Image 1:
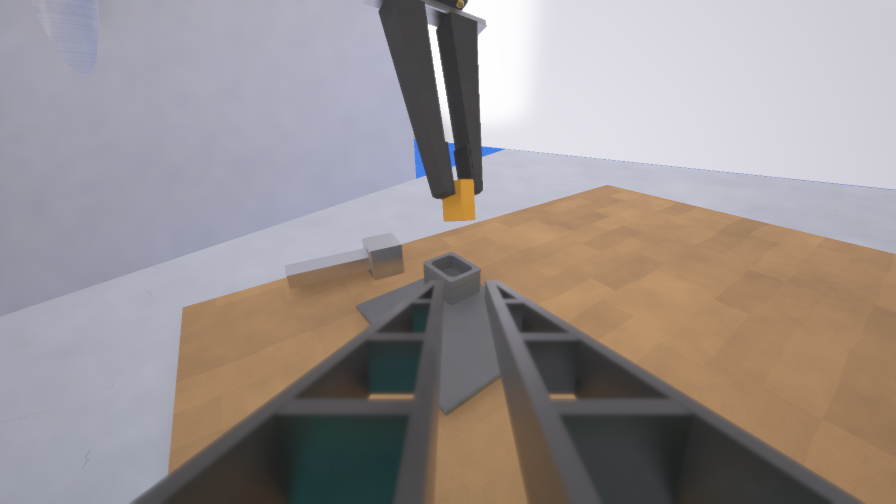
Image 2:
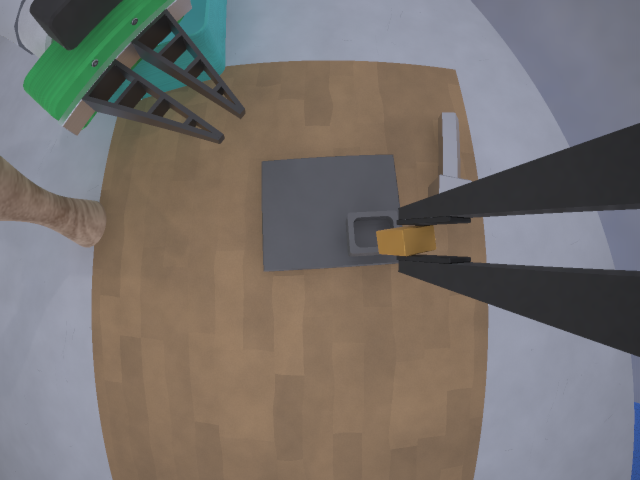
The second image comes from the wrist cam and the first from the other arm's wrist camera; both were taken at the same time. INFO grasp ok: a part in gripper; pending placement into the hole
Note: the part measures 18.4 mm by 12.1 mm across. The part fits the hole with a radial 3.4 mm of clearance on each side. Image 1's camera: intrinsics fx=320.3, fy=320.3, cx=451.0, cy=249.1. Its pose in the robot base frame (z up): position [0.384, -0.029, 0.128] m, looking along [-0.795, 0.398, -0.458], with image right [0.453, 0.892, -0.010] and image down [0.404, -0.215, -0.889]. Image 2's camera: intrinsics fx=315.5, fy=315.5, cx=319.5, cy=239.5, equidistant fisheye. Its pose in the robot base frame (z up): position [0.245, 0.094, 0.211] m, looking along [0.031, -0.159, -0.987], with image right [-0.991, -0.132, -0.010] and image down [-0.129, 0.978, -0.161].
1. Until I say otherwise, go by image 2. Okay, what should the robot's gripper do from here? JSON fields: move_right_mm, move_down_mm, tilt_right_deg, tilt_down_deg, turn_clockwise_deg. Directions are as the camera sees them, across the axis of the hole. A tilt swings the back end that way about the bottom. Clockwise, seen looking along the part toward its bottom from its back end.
{"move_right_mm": -4.8, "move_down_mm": -9.9, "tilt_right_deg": -18, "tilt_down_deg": -9, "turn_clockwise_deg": 7}
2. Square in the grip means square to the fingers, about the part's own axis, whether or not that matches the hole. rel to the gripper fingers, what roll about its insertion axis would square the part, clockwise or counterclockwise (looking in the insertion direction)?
clockwise
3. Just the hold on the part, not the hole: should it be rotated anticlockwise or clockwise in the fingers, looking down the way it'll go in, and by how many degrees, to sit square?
Clockwise, 9°
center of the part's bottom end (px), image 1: [459, 220]
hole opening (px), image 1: [451, 265]
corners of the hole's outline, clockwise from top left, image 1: [428, 262], [451, 254], [474, 268], [451, 278]
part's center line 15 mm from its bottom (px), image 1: [458, 197]
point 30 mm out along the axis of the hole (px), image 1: [450, 223]
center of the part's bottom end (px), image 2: [392, 240]
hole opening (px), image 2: [374, 231]
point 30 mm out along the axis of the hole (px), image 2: [383, 220]
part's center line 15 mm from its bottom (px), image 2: [407, 240]
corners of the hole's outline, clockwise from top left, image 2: [352, 217], [392, 215], [395, 245], [355, 248]
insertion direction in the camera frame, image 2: [0.01, 0.16, 0.99]
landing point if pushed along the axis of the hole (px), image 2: [382, 247]
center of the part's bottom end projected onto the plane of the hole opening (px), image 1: [459, 258]
